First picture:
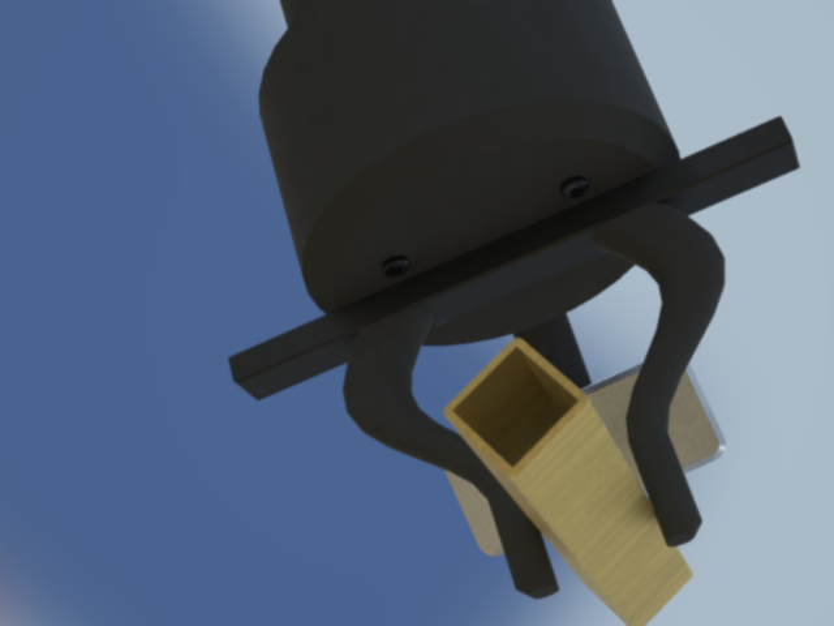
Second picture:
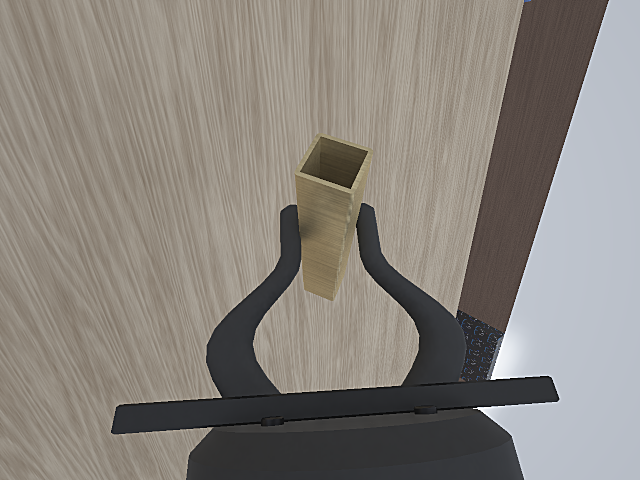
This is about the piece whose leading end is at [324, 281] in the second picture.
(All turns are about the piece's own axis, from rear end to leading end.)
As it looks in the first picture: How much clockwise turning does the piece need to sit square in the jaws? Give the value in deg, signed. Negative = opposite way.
26

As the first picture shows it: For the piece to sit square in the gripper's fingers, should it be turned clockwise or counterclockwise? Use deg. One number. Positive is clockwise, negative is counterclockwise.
26

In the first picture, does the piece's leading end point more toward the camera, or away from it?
toward

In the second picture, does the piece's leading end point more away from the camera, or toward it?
away

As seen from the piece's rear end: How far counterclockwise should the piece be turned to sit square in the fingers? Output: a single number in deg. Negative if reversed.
26
